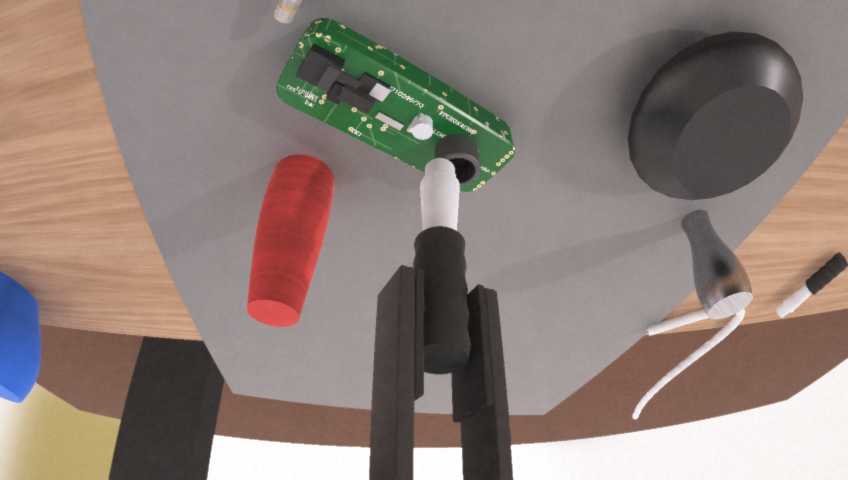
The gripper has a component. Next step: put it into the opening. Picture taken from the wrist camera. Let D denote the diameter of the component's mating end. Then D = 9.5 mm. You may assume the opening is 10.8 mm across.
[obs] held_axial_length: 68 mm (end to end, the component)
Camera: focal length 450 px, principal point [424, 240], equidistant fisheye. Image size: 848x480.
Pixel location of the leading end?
[439, 170]
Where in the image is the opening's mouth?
[457, 171]
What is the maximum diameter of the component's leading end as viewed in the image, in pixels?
29 px
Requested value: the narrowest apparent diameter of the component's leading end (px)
24 px
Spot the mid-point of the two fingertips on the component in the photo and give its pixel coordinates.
[437, 291]
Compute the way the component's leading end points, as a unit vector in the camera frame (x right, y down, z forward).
[0.03, -0.68, 0.73]
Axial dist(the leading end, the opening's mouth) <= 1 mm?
Yes
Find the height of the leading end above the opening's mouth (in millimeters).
1 mm
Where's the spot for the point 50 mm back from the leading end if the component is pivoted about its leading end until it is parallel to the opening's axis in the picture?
[445, 310]
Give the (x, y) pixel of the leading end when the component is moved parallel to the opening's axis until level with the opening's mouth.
[439, 168]
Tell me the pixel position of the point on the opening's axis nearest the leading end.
[458, 172]
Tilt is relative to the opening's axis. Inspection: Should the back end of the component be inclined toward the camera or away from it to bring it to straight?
The back end should be inclined 8° away from the camera.
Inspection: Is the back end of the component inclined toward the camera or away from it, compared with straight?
The back end is inclined 8° toward the camera.
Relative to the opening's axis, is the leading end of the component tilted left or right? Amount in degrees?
Right, 1 deg
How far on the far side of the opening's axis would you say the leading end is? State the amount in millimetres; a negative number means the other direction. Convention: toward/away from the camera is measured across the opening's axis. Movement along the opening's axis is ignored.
-2
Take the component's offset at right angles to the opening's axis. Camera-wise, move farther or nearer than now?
Farther
